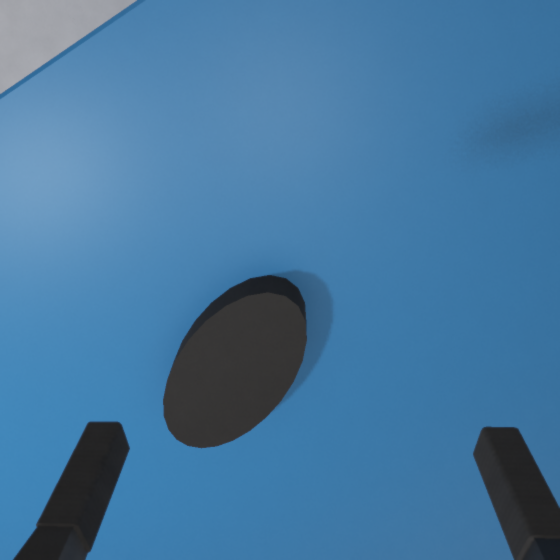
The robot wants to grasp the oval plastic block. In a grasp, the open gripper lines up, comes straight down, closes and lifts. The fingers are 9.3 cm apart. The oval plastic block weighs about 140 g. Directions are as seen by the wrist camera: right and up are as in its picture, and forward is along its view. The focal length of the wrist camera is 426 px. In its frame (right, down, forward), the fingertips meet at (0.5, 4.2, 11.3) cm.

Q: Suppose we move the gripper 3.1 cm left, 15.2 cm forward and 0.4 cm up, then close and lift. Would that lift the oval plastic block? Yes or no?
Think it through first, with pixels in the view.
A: Open fingertips: (164, 340) and (313, 341)
Their height above the table: 0.6 cm
Way in: clear.
The fingers overlap it by 1.2 cm from their tips.
Width at the pads: 7.7 cm
Once gripped, the pads press on it about 15° from head-on.
Weight: about 140 g
Center of mass: (231, 370), 2.3 cm horizontally from the middle of where it's gripped
The pads can hold that.
Answer: Yes
